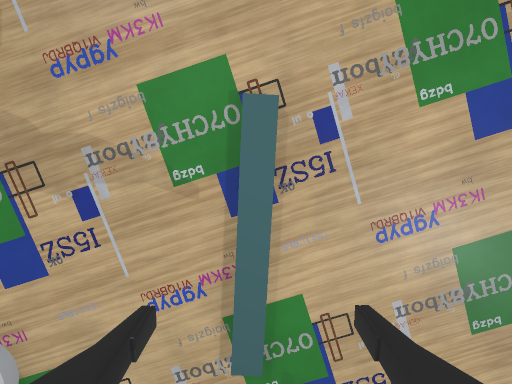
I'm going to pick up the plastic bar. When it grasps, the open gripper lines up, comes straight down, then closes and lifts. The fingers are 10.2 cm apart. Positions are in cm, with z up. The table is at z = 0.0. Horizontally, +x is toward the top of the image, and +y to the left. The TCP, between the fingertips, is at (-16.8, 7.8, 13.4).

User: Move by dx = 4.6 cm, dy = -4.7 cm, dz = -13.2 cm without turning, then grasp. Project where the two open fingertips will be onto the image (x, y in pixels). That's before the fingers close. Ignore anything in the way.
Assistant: (251, 191) and (355, 191)

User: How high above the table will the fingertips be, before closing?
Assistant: 0.2 cm

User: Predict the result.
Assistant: A finger hits the plastic bar on the way in.

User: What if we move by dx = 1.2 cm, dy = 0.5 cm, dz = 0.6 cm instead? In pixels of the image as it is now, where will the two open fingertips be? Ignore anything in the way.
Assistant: (140, 299) and (349, 299)

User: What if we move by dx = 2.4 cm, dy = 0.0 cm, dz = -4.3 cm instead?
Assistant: (178, 243) and (332, 243)
